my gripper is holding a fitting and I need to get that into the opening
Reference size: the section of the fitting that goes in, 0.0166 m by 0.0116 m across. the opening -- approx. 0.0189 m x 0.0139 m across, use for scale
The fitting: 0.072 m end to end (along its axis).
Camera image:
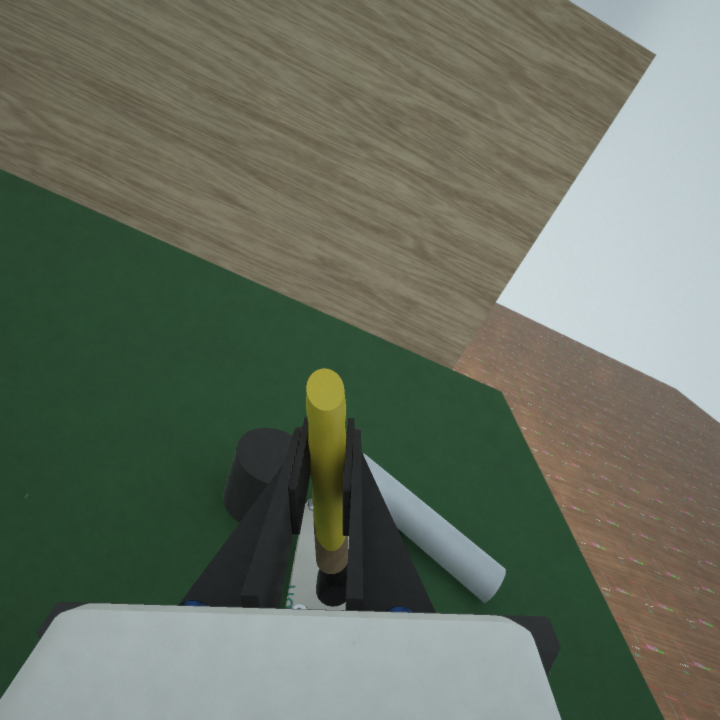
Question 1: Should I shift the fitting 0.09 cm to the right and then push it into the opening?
No. Roll the fitting 9° clockwise, as seen from its rear end. Then make that move, and slide it straight in.
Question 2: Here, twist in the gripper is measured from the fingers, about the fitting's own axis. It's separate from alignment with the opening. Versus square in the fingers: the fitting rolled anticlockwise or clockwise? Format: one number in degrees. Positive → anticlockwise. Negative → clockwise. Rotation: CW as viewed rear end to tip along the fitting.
9
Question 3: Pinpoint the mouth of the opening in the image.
(334, 581)
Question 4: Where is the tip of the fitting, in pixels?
(331, 553)
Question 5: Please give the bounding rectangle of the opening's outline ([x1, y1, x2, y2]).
[315, 559, 352, 606]
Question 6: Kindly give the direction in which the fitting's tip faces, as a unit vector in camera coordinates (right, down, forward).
[-0.01, 0.88, 0.47]
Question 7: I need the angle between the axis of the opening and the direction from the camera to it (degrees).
33°
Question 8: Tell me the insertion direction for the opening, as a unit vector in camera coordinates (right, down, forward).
[-0.02, 0.88, 0.47]
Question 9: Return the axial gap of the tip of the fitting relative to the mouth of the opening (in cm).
1.63 cm
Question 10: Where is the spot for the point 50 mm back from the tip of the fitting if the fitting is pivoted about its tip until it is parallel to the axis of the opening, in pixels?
(329, 447)
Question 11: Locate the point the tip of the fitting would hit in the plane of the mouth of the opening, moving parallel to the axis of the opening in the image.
(332, 581)
